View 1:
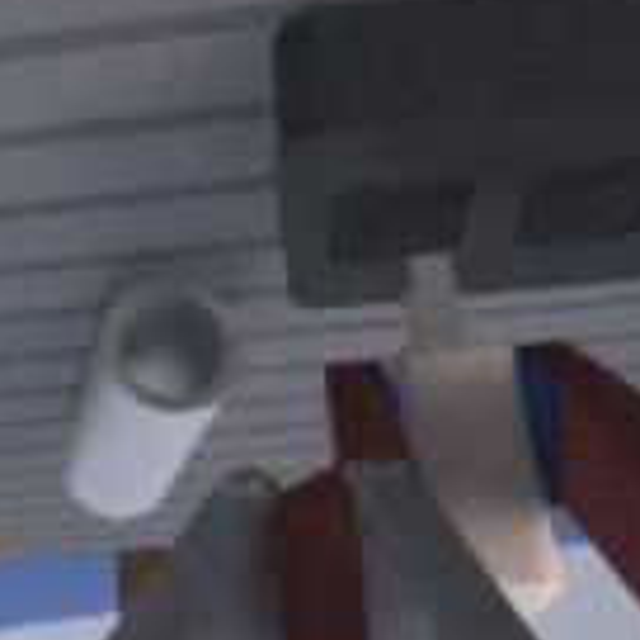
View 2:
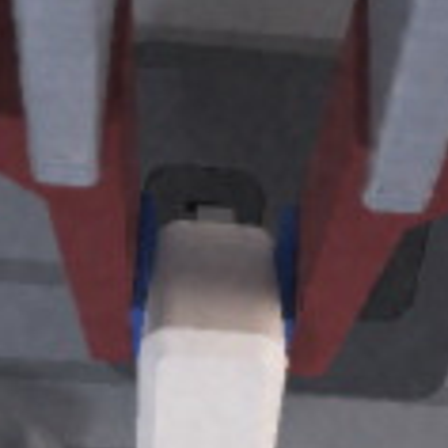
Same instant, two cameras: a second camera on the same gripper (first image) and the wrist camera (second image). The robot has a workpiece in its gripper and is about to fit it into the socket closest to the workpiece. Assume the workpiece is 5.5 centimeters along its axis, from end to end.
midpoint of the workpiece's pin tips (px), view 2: [212, 243]
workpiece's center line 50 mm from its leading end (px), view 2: [209, 397]
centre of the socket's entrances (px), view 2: [200, 239]
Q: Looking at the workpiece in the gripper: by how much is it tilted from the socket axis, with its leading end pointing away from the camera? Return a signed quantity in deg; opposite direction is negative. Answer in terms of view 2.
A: -2
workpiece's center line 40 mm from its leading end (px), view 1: [467, 513]
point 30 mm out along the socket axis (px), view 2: [193, 309]
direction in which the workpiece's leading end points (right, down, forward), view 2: [-0.01, -0.62, 0.79]
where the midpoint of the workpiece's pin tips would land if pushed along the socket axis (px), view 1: [413, 210]
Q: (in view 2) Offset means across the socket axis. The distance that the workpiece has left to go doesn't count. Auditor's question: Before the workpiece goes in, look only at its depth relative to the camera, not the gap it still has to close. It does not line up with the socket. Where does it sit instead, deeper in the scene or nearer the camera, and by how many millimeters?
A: Nearer the camera, 4 mm
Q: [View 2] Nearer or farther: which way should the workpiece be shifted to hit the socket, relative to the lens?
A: Farther
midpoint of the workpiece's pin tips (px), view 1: [423, 271]
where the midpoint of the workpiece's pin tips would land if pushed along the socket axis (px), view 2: [214, 220]
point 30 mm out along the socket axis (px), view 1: [423, 387]
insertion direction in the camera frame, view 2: [0.01, -0.59, 0.81]
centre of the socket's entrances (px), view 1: [397, 223]
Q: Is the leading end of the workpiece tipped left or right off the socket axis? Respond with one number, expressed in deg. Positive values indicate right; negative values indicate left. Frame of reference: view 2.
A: -1
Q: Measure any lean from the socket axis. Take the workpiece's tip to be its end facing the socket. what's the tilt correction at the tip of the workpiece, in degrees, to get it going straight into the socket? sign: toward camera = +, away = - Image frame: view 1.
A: -2°
